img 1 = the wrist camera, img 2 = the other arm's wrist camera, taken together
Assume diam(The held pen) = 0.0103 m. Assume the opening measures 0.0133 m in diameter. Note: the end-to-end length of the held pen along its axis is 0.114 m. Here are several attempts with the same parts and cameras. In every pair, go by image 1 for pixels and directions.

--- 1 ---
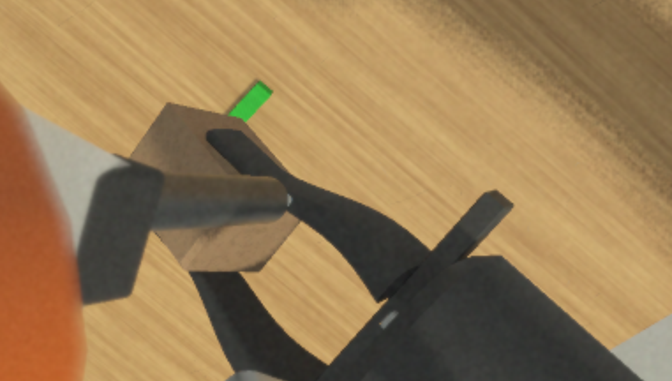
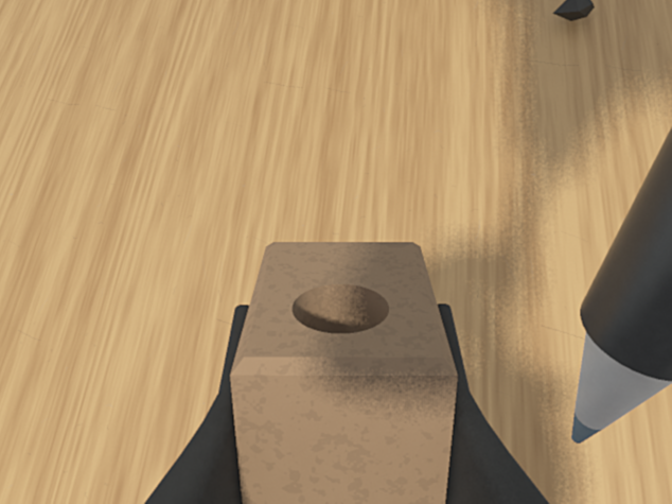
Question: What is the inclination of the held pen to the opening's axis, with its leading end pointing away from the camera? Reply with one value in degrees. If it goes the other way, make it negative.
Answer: 15
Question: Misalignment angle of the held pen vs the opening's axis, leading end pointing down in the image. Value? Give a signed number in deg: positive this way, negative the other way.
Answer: -3
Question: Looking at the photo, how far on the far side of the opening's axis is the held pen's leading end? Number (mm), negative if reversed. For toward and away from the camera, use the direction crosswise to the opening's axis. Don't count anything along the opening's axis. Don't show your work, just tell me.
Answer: -34.2
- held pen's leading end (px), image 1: [290, 199]

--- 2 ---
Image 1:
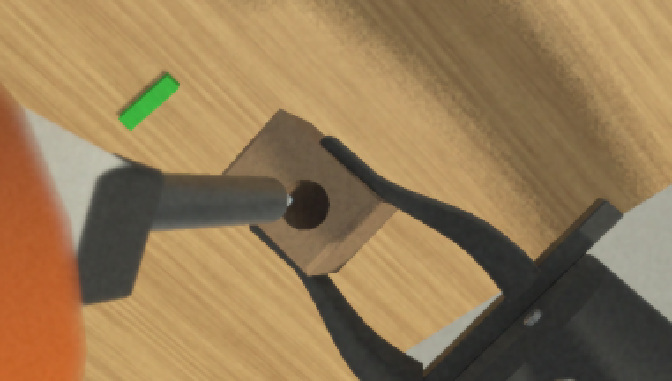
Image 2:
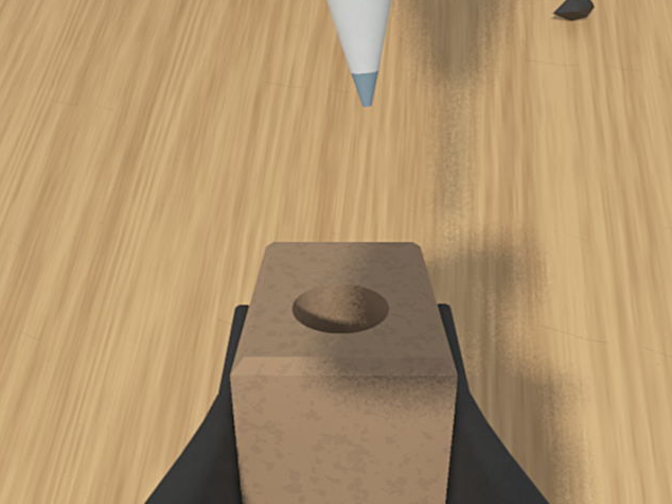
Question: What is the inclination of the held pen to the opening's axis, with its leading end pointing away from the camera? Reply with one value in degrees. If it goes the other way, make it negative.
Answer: -4
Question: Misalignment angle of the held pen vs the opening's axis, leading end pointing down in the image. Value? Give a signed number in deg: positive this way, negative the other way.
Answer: -4
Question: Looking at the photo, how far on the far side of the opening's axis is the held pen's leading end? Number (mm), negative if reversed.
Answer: -4.3
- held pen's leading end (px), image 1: [290, 199]

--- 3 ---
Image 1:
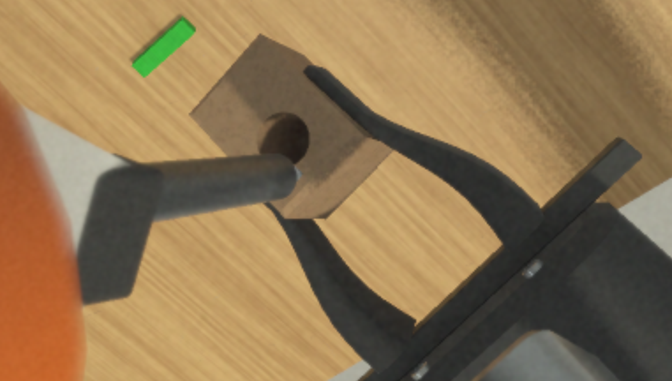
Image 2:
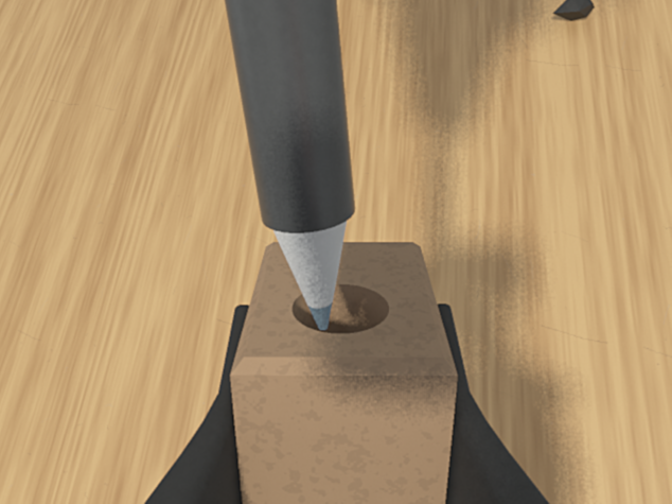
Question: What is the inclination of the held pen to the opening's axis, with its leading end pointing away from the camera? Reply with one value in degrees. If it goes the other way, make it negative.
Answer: -1
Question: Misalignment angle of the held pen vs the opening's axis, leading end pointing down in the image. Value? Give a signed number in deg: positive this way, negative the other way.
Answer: -6
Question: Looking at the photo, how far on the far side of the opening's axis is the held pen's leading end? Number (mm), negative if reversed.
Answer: -6.8
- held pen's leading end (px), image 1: [300, 173]
